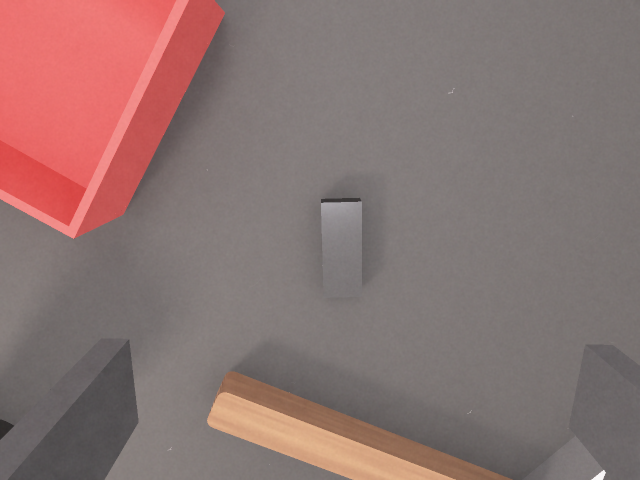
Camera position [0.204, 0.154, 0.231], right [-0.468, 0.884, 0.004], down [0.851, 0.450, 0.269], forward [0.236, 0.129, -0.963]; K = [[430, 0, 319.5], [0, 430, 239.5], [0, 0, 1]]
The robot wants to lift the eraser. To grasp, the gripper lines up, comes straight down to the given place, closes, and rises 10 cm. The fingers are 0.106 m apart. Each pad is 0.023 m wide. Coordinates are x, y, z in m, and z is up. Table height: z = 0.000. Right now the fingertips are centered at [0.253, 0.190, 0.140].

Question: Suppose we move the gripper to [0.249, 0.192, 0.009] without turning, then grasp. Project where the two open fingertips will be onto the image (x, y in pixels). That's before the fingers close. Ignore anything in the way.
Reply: [242, 231] and [441, 234]

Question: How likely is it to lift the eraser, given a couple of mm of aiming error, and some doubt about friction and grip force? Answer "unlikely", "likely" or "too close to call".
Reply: too close to call
